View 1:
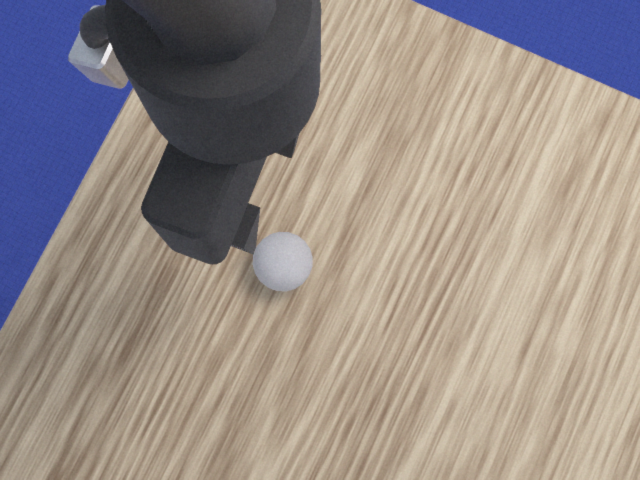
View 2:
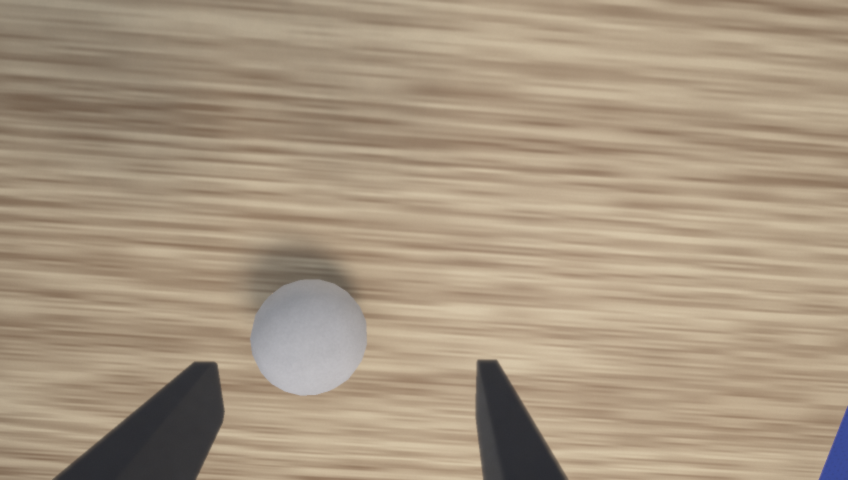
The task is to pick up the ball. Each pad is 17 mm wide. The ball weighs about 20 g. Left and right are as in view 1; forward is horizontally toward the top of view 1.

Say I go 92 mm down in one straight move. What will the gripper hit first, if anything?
The ball
